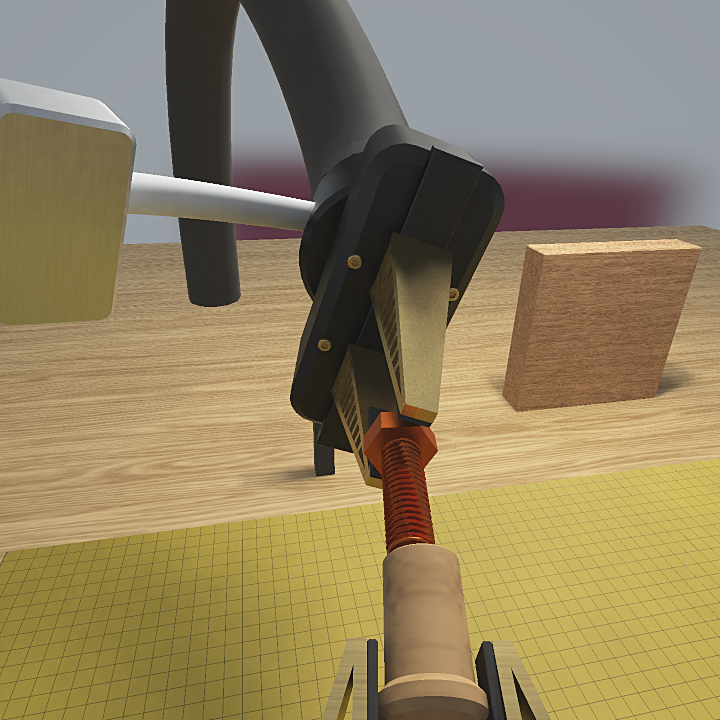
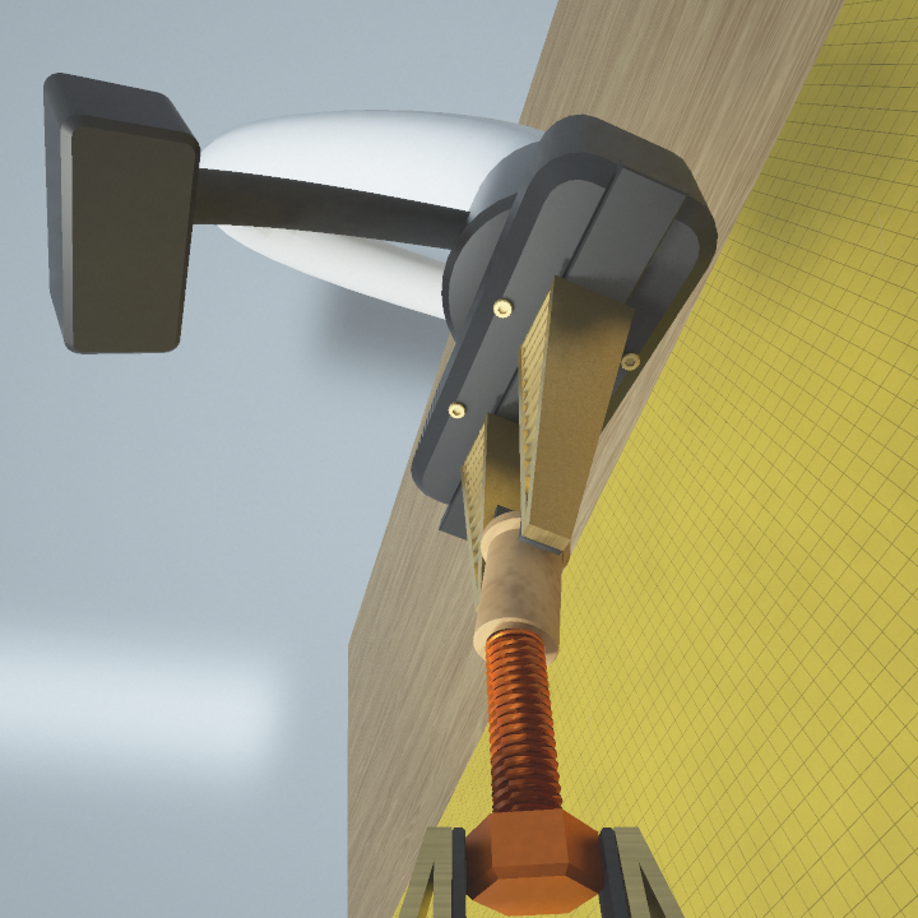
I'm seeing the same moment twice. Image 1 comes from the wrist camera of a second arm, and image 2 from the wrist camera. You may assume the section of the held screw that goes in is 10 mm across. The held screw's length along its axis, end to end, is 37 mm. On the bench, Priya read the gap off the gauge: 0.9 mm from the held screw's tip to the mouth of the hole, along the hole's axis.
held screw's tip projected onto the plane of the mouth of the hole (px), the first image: [412, 560]
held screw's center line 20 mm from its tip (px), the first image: [403, 481]
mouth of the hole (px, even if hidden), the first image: [420, 562]
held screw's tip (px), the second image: [514, 645]
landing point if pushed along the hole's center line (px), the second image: [514, 640]
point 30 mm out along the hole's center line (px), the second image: [497, 832]
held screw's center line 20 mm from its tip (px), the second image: [524, 763]

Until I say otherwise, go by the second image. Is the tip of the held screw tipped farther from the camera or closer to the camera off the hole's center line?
closer

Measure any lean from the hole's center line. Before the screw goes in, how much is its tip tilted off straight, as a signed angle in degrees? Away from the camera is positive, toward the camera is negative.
-2°
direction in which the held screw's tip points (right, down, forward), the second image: [0.00, -0.64, 0.77]
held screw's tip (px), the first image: [411, 555]
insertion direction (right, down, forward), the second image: [0.15, -0.60, 0.78]
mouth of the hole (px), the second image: [515, 647]

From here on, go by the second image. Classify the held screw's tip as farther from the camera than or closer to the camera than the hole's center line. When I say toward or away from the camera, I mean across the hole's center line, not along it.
closer

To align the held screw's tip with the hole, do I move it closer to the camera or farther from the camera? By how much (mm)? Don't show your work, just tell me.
1.9 mm farther

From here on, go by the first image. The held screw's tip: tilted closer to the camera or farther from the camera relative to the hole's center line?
closer

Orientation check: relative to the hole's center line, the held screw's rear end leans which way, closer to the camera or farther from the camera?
farther

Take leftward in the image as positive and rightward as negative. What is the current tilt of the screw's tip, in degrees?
-2°

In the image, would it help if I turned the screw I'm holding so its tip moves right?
No
